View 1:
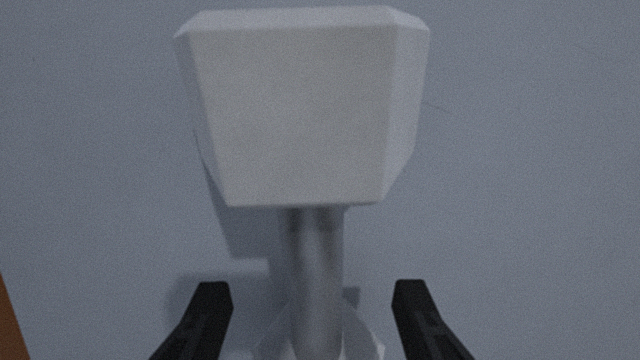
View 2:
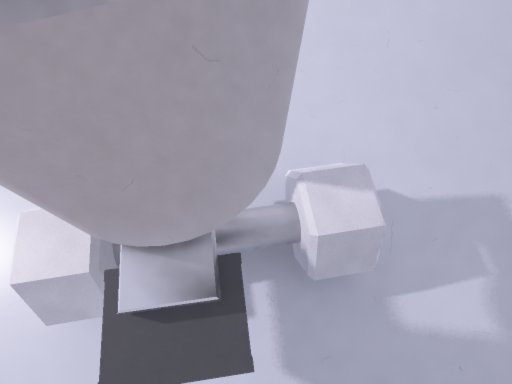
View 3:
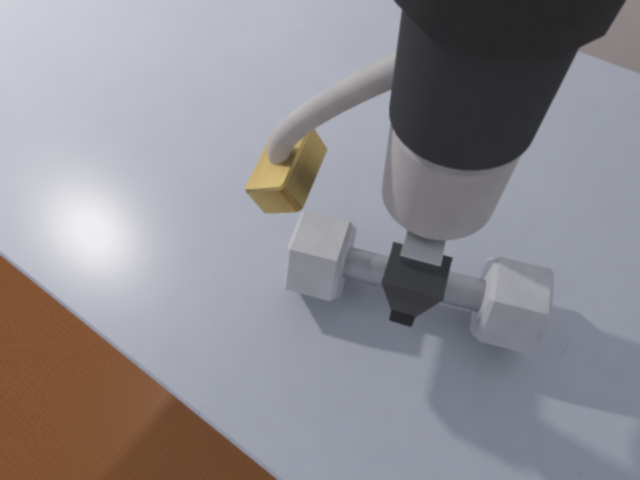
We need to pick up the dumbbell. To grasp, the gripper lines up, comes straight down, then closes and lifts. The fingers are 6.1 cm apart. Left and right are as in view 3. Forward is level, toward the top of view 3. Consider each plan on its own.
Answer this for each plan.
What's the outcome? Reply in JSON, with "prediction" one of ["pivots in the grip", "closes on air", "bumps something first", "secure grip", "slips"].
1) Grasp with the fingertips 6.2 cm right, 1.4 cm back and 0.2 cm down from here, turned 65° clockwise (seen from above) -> {"prediction": "bumps something first"}
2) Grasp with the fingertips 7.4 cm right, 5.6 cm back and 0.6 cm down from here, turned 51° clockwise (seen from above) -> {"prediction": "slips"}
